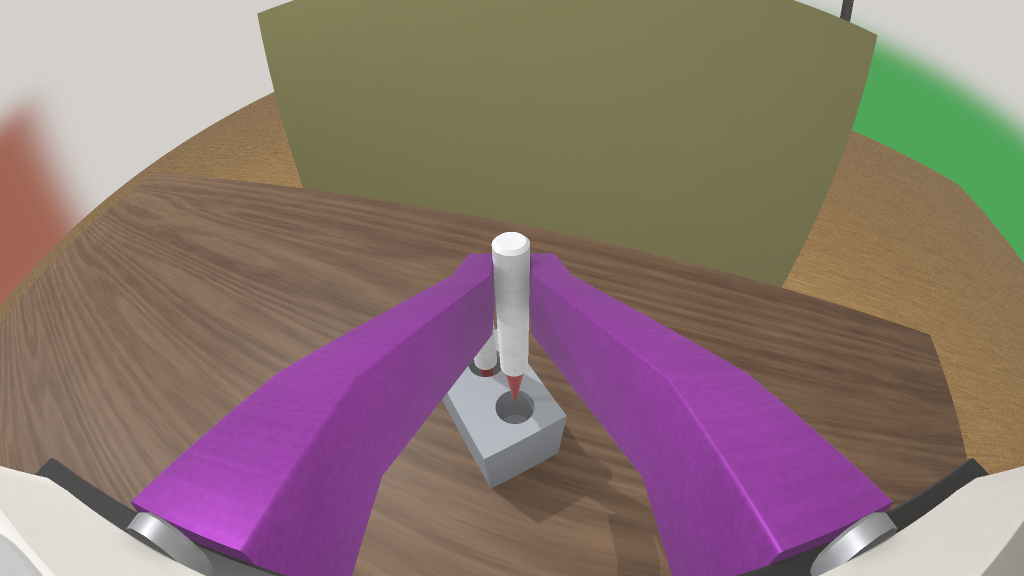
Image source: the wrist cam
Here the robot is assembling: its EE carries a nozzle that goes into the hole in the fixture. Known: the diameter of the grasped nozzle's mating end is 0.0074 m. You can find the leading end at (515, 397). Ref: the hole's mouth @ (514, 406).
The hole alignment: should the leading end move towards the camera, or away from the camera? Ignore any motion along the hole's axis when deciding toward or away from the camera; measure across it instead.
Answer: towards

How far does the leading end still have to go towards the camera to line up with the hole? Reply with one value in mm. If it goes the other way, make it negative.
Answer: 3

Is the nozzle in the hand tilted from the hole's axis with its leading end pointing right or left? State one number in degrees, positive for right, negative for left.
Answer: 0

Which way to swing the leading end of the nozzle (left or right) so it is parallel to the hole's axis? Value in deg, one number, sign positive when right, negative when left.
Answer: 0
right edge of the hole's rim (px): (534, 406)
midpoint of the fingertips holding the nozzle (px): (512, 280)
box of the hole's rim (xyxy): [495, 390, 534, 423]
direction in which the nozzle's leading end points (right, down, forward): [0.02, 0.72, 0.70]
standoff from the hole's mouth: 1 mm
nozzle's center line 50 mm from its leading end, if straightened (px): (512, 309)
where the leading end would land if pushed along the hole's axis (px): (515, 399)
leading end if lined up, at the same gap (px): (514, 405)
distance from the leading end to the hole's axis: 3 mm
